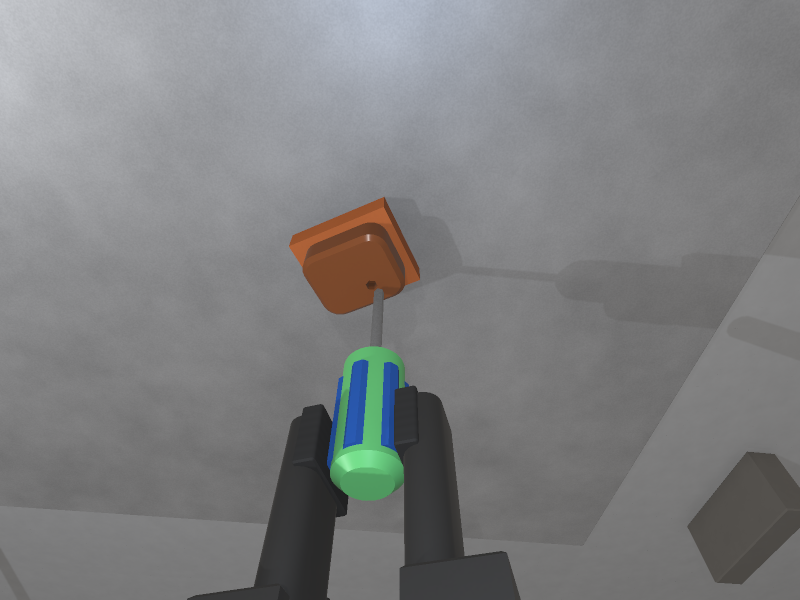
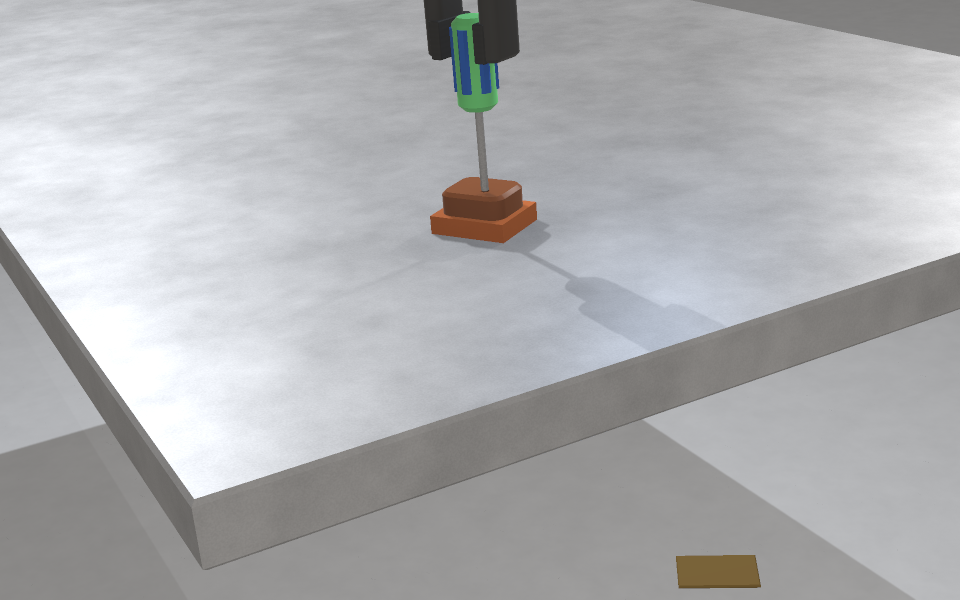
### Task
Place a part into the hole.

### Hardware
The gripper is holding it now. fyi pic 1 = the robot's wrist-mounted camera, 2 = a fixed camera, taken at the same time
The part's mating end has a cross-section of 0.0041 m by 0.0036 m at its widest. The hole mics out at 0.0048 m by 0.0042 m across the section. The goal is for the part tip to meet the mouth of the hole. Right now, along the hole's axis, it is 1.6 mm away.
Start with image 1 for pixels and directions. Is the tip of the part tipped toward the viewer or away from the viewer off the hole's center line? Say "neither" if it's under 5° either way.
neither
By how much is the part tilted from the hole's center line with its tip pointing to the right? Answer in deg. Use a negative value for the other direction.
0
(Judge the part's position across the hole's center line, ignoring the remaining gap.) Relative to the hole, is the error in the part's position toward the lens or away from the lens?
Away from the lens
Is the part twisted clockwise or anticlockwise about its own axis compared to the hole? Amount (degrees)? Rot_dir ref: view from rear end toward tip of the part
Can't tell exactly from this view: probably between 14° clockwise and 14° anticlockwise. I'd look again from closer, or from another side.
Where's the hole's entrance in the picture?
(371, 285)
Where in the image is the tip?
(379, 292)
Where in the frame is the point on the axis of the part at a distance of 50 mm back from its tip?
(373, 377)
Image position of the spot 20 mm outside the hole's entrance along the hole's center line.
(369, 314)
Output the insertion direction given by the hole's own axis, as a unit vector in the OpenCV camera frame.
[-0.01, -0.57, 0.82]
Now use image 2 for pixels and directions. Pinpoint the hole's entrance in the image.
(485, 190)
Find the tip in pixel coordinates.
(485, 190)
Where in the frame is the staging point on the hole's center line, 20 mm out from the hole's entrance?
(482, 154)
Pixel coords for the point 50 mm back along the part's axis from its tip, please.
(477, 95)
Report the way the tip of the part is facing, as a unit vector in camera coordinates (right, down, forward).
[0.08, 0.92, 0.39]
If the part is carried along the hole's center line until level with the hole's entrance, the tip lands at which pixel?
(485, 193)
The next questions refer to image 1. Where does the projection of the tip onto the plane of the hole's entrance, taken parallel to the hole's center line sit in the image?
(379, 289)
